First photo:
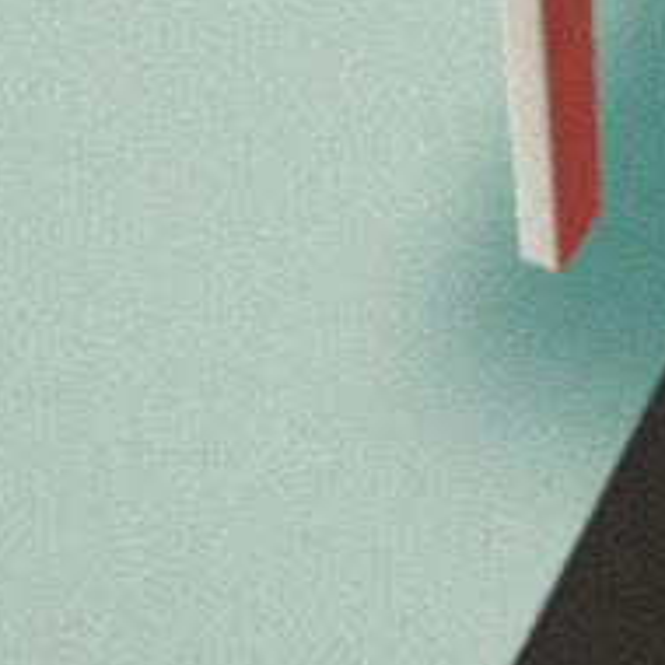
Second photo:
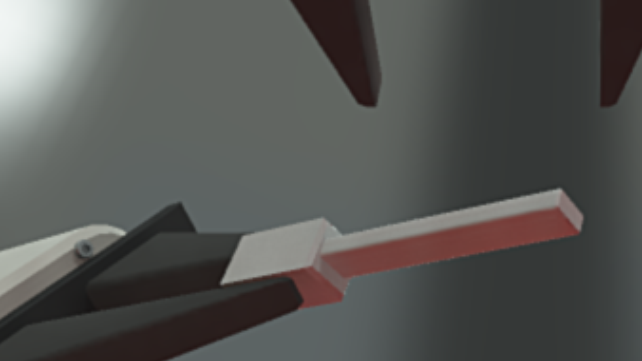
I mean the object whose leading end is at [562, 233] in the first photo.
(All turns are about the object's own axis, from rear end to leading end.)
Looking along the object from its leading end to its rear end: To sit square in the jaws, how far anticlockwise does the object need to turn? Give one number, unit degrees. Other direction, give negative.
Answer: -25

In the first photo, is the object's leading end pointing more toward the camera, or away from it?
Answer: away

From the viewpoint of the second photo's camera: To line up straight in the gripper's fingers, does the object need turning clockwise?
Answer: yes

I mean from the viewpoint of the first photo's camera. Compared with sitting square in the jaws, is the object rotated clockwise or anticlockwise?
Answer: clockwise

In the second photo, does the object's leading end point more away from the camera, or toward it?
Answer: toward

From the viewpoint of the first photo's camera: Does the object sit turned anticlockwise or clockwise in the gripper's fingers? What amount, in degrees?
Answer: 25 degrees clockwise
